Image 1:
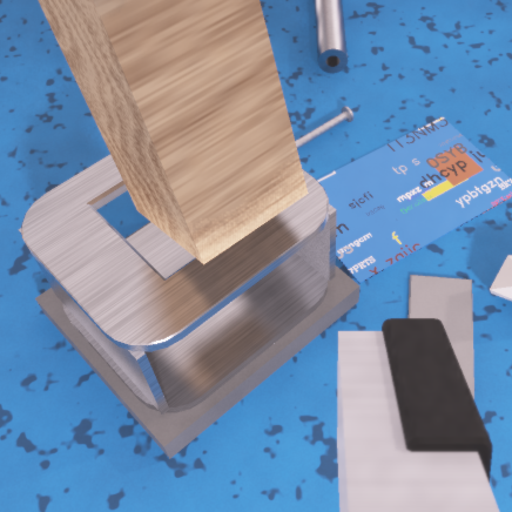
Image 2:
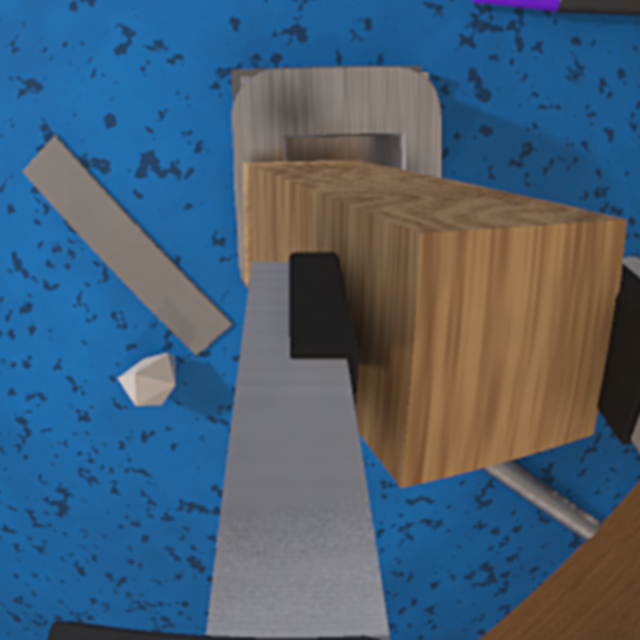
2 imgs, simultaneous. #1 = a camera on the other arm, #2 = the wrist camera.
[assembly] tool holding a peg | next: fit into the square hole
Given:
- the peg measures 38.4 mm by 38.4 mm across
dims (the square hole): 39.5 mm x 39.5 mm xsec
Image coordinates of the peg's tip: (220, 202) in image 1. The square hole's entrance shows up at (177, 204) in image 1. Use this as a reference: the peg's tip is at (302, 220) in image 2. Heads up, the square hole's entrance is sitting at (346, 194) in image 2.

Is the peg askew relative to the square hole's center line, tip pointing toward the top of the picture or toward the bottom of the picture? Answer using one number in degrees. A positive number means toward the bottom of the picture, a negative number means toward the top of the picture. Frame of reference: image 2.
0
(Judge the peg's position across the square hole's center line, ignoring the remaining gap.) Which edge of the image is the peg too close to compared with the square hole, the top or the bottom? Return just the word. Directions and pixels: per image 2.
bottom
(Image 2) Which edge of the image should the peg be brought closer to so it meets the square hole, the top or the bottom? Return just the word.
top
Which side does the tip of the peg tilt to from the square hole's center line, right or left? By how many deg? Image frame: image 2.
Left, 15 degrees
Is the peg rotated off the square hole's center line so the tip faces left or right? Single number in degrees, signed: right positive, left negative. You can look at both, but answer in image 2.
-15
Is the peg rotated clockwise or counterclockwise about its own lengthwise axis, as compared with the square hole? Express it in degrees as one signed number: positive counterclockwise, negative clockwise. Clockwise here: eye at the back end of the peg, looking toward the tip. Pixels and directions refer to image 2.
-2
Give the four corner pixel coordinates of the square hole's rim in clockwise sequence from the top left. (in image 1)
(90, 203), (188, 141), (264, 206), (164, 277)
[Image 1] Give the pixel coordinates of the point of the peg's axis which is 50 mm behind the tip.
(165, 50)
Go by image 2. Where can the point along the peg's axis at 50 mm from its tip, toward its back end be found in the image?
(359, 254)
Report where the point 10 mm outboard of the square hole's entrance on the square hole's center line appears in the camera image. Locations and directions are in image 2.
(348, 199)
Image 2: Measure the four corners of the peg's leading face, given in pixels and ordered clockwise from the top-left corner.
(243, 162), (357, 160), (355, 272), (245, 281)
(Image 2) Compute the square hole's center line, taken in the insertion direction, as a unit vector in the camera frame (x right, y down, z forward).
[0.01, -0.18, 0.98]
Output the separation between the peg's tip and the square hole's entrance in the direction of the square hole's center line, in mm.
8.8 mm
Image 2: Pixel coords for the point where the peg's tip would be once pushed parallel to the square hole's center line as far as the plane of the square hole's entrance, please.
(301, 215)
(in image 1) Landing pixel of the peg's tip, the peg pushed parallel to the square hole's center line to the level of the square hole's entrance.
(224, 220)
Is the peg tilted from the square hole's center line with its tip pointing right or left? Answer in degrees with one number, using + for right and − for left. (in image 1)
7
